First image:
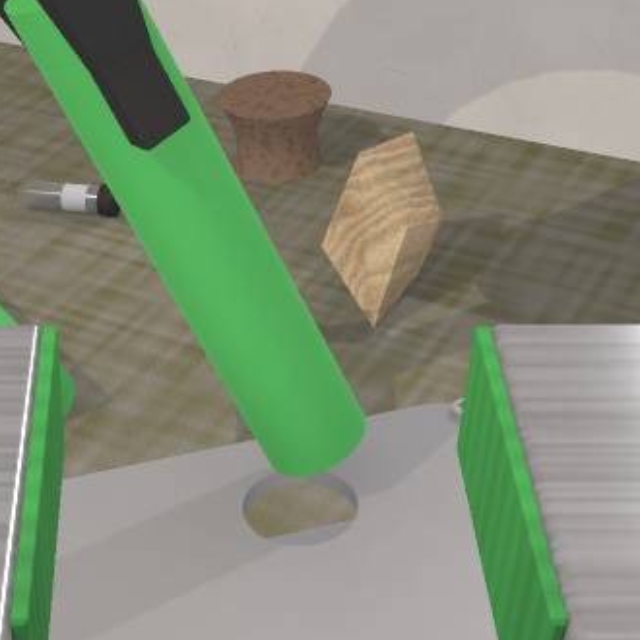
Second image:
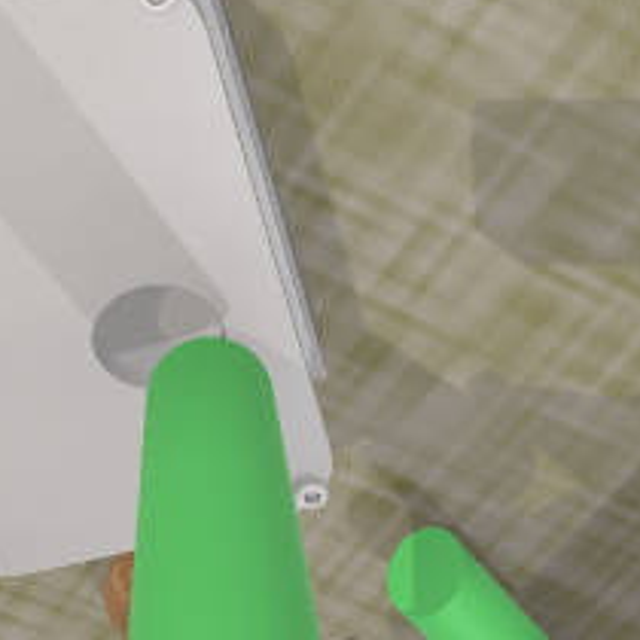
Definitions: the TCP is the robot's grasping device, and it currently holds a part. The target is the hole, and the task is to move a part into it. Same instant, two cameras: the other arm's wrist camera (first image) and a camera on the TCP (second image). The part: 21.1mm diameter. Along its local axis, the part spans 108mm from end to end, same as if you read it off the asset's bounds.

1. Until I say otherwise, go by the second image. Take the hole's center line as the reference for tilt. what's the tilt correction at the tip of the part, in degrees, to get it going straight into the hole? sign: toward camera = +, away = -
+21°
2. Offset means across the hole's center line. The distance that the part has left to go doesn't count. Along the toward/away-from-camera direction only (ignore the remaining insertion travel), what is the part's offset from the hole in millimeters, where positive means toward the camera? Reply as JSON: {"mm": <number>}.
{"mm": -4}
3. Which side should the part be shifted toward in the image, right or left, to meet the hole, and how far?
Left, 8 mm
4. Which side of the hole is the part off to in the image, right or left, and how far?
Right, 8 mm
